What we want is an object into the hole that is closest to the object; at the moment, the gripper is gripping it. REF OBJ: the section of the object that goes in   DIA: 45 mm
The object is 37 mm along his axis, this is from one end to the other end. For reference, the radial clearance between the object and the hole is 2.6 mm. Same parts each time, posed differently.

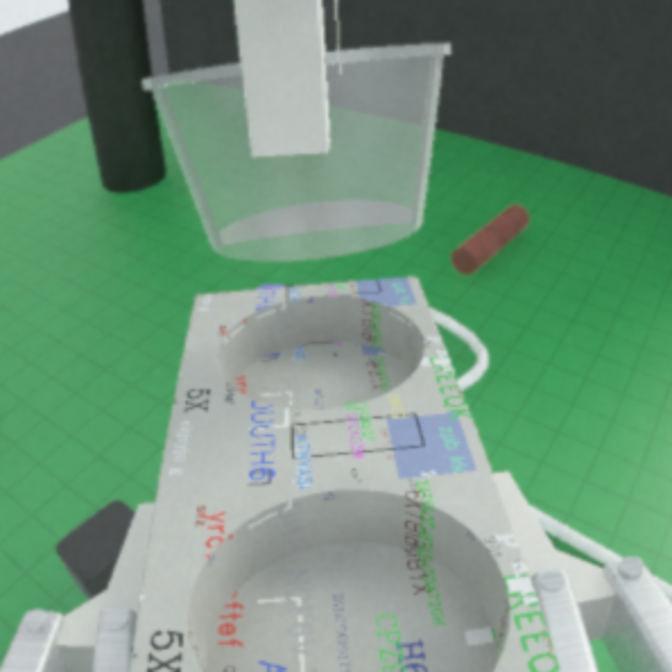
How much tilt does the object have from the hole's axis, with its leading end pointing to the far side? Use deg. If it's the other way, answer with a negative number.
-8
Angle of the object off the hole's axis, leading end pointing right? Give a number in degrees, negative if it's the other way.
+3

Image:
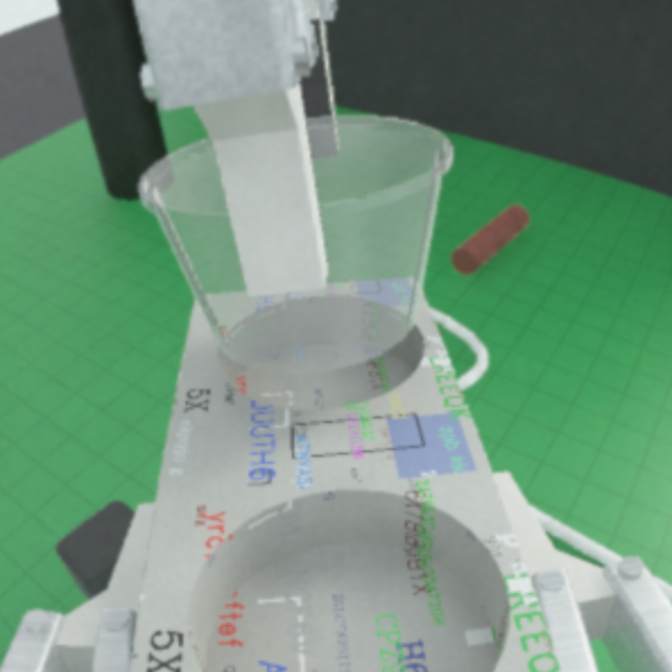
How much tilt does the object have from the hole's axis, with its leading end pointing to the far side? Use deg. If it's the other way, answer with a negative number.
0
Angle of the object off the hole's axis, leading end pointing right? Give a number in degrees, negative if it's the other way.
+3

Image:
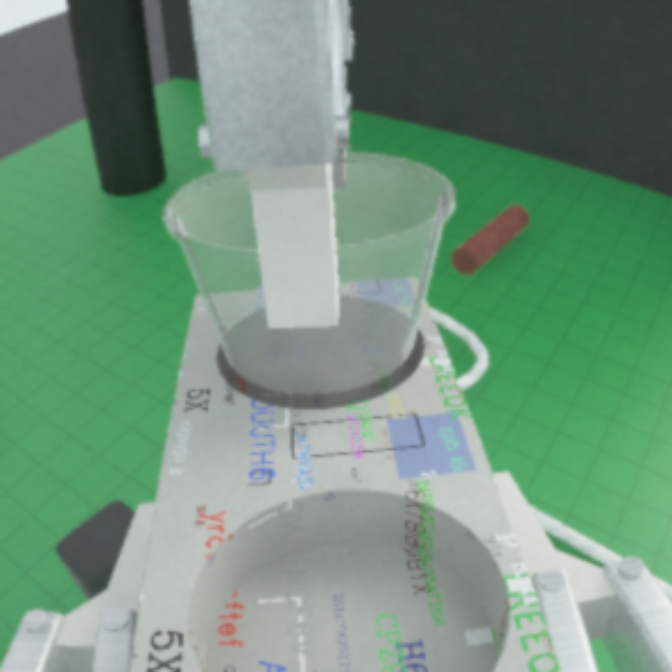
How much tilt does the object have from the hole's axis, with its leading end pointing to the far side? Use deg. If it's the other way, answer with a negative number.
0
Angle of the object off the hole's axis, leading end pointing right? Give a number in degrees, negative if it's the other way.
0
